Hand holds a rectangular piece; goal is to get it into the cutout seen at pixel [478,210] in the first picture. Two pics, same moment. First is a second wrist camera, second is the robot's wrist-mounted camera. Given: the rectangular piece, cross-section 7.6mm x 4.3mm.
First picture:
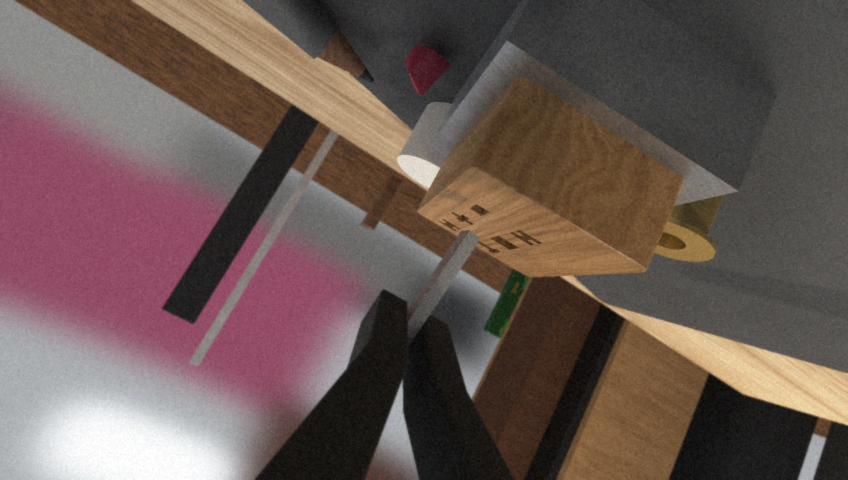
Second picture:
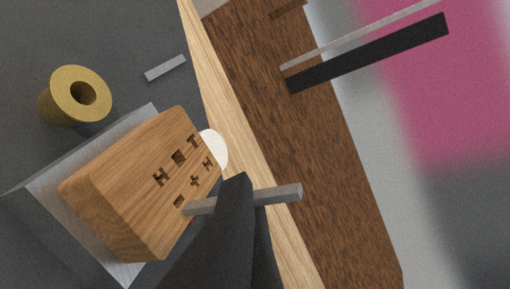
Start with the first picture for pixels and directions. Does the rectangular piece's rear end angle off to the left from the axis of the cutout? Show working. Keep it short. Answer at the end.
Tip at (470, 234)
30 mm back along its center line: (412, 321)
If it were straight, that would be at (422, 327)
The difference has a component of 12.0 px to the left
At about 3.58 px/mm, that's 12.0 / 3.58 = 3.4 mm
Its rear end leans asin(3.4 / 30) = 7° that way, so its tip points to the right
Final answer: yes
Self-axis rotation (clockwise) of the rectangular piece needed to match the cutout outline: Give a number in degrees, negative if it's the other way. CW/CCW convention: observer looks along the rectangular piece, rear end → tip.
-4
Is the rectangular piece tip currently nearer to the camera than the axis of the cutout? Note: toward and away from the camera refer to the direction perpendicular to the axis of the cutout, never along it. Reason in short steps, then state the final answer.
The first picture: tip at (470, 234), cutout at (478, 210)
The second picture: tip at (186, 208), cutout at (179, 201)
Let g be the gap along the axis, d the offset away from the first picture's camera, and s the offset to the right in the first picture
s ≈ 1.1 mm
In the first picture it looks 7.3 mm out along the axis: 0.96 g + 0.29 d = 7.3
In the second picture it looks 4.4 mm across the axis (down is positive): -0.71 d - 0.7 s = 4.4
Solving: g = 9.8 mm, d = -7.3 mm
Final answer: yes
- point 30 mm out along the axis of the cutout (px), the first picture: (434, 296)
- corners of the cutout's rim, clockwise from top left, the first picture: (468, 208), (476, 204), (489, 212), (480, 215)
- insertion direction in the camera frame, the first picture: [0.47, -0.86, 0.19]
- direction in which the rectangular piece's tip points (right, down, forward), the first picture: [0.56, -0.82, 0.14]
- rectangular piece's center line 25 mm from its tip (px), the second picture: (227, 202)
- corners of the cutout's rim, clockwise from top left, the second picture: (180, 193), (185, 199), (178, 209), (173, 203)
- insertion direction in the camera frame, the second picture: [-0.83, 0.26, 0.49]
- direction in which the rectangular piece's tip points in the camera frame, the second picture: [-0.89, 0.21, 0.39]
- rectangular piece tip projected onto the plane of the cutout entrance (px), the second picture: (172, 211)
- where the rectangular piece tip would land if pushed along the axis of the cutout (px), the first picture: (485, 205)
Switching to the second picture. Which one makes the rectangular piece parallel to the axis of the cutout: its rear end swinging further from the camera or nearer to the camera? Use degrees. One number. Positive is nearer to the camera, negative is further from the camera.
6
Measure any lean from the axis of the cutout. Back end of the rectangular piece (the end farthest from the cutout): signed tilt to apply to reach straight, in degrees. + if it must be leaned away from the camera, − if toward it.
-6°
